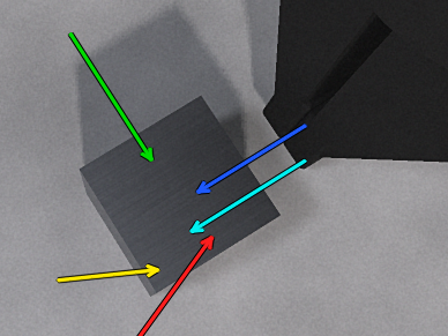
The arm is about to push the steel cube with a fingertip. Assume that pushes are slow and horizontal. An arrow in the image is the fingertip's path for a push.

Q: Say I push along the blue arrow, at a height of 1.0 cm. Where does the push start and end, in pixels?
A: From [304, 125] to [198, 191]

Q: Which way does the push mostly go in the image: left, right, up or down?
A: left

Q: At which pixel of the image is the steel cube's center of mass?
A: [173, 203]

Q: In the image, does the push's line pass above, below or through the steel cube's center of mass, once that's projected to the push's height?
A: Through it

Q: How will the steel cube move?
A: It slides along with almost no turn.
